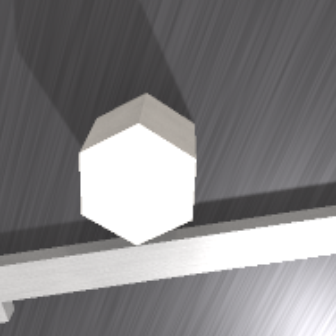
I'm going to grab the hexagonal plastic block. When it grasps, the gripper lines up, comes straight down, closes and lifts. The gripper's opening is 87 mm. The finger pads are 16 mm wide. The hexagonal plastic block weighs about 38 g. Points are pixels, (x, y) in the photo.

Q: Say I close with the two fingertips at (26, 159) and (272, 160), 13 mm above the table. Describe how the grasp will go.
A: It's held firmly, and lifts cleanly.
